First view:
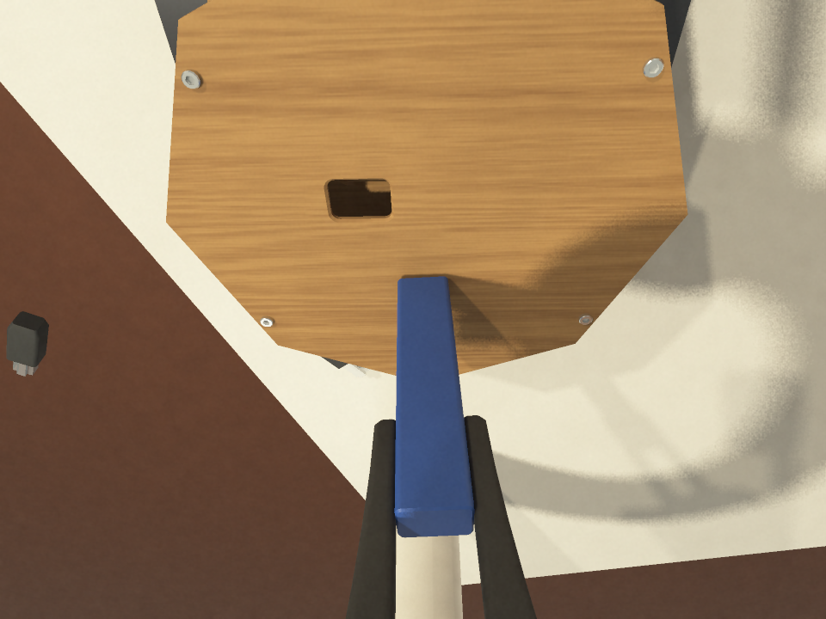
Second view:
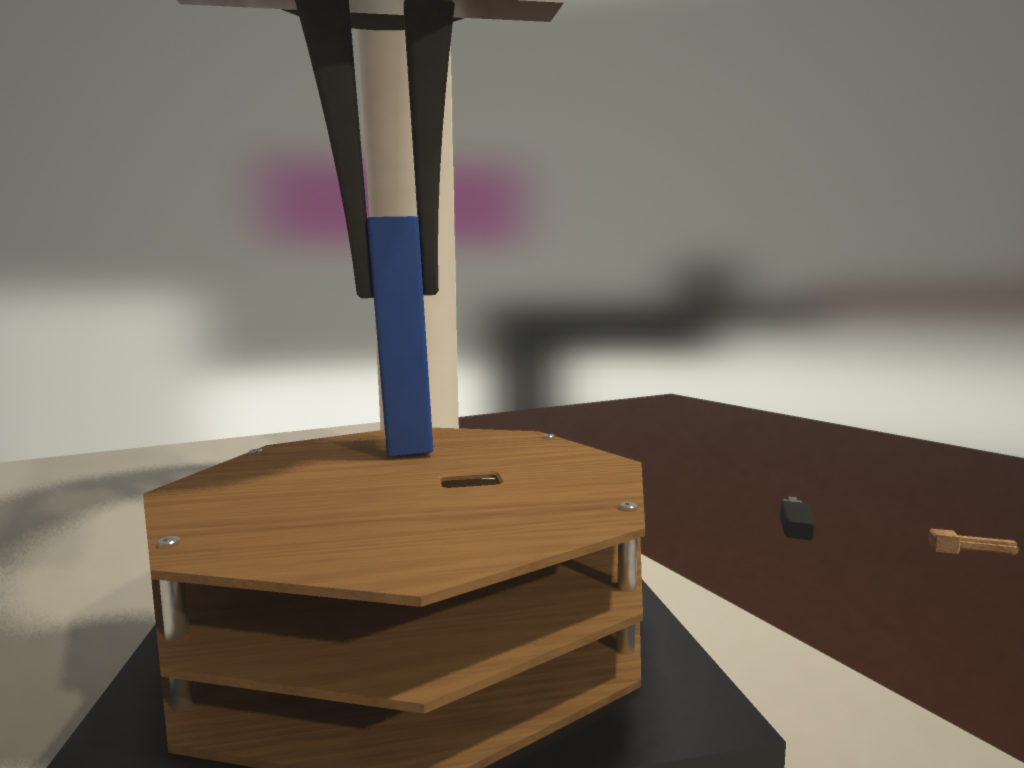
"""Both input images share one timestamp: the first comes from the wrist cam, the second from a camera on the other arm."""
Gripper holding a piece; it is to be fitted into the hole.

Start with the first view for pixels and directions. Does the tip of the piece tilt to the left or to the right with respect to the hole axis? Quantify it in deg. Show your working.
Tip at (423, 290)
50 mm back along its center line: (429, 410)
If it were straight, that would be at (421, 419)
The difference has a component of 6.2 px to the right
At about 3.93 px/mm, that's 6.2 / 3.93 = 1.6 mm
Its tail end leans asin(1.6 / 50) = 2° that way, so its tip points to the left
So: left, 2 degrees

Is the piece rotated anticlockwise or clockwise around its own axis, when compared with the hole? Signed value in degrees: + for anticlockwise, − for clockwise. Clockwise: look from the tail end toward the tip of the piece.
+1

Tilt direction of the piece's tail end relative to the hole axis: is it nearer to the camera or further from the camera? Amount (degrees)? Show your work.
If it were straight, the piece would be seen about 41° from end-on
It's seen about 37° from end-on
Its tail end leans 41 - 37 = 4° nearer to the camera, so its tip points further from the camera
So: nearer, 4 degrees

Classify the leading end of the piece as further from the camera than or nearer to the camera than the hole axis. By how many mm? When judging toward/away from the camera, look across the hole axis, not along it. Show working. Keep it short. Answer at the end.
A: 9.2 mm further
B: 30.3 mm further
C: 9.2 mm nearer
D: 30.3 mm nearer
The first view: tip at (423, 290), hole at (359, 201)
The second view: tip at (409, 450), hole at (470, 479)
Let g be the gap along the axis, d the offset away from the first view's camera, and s the offset to the right in the first view
s ≈ 21.5 mm
In the first view it looks 24.0 mm out along the axis: 0.53 g + 0.84 d - 0.11 s = 24.0
In the second view it looks 10.8 mm out along the axis: 0.96 g + 0.3 d = 10.8
Solving: g = 1.8 mm, d = 30.3 mm
So: B
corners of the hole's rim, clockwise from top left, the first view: (325, 181), (389, 180), (392, 219), (332, 220)
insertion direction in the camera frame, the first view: [0.02, -0.68, 0.73]
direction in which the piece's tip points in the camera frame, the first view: [-0.02, -0.63, 0.78]
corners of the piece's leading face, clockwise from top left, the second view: (388, 447), (430, 443), (432, 452), (388, 457)
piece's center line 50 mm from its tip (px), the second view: (399, 309)
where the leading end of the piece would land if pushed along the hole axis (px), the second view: (410, 455)
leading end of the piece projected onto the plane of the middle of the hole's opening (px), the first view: (423, 286)
